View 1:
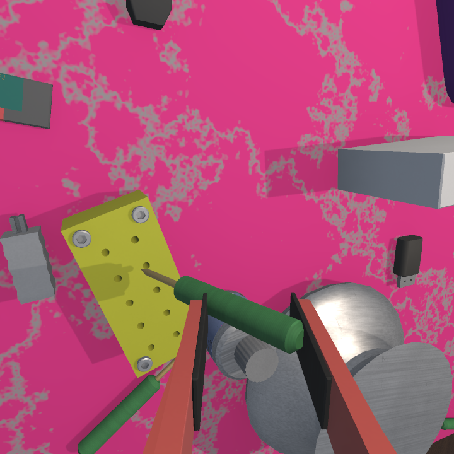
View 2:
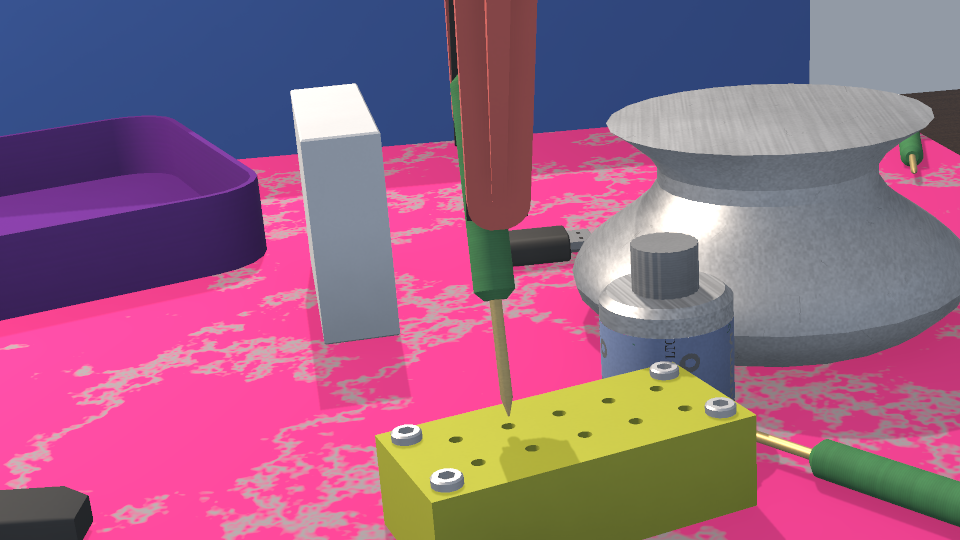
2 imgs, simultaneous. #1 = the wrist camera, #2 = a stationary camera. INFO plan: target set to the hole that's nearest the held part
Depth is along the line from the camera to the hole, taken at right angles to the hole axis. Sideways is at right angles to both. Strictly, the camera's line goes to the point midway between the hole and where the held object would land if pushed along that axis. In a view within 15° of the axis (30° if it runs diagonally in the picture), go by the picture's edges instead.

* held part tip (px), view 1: x=141, y=269
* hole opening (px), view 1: x=146, y=265
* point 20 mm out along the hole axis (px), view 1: x=155, y=283
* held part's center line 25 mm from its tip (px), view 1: x=179, y=286
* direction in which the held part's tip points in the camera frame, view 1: [-0.72, -0.16, 0.68]
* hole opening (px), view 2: x=508, y=426
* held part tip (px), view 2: x=508, y=416
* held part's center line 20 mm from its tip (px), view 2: x=498, y=324
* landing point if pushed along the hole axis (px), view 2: x=509, y=431
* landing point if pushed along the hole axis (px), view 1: x=140, y=266

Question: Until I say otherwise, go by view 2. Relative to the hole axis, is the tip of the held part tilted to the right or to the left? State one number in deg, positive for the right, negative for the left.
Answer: +2.4

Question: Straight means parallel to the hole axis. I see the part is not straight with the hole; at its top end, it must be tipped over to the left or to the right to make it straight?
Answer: It must be tipped to the right.

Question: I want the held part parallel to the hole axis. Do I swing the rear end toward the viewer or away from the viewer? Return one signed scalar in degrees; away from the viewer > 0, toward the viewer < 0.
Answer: -23.0

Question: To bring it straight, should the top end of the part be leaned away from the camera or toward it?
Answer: Lean it 23.0 degrees toward the camera.

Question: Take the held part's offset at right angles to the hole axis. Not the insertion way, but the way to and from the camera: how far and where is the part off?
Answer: 2 mm too close to the camera
